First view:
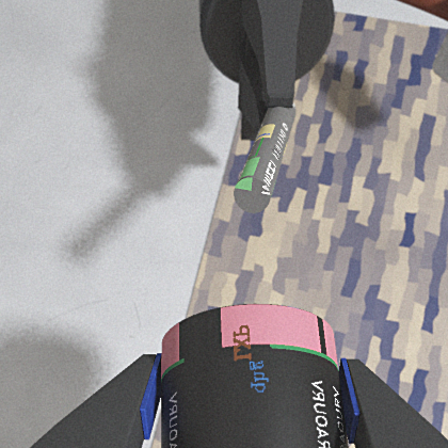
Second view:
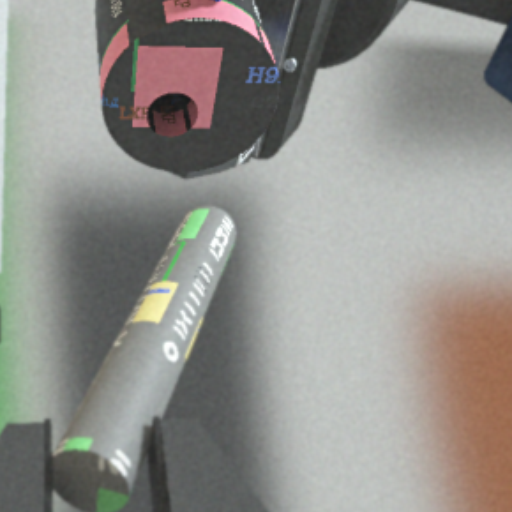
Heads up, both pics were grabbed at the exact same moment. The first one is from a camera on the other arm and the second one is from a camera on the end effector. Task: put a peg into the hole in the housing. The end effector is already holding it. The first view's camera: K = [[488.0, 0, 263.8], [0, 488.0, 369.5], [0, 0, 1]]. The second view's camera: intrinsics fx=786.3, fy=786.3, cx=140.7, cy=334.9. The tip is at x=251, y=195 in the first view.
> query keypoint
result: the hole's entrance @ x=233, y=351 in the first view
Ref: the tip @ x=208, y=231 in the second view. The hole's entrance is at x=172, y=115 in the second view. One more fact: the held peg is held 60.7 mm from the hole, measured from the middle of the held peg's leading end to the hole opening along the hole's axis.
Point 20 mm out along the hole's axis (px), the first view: x=230, y=296
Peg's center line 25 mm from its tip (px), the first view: x=262, y=166
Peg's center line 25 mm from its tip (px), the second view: x=184, y=281
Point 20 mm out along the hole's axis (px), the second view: x=179, y=157
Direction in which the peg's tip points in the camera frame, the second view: [0.28, -0.54, 0.79]
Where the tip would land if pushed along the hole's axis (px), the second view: x=181, y=87
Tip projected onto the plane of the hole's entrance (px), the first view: x=263, y=348
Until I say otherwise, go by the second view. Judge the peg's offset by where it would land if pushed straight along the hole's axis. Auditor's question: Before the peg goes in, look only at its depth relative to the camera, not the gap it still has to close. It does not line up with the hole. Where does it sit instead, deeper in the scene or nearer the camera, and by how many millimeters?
Nearer the camera, 8.7 mm
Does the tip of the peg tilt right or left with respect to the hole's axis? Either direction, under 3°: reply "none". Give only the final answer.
Right
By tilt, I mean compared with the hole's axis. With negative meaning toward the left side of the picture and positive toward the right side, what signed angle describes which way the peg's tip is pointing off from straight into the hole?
+17°
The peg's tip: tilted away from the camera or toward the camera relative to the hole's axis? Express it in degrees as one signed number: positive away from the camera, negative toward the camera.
+20
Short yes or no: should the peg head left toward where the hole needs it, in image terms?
Yes
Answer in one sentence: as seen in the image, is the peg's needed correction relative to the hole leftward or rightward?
Its needed correction is leftward.
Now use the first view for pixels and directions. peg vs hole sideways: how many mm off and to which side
9.6 mm, right
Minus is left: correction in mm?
-9.6 mm
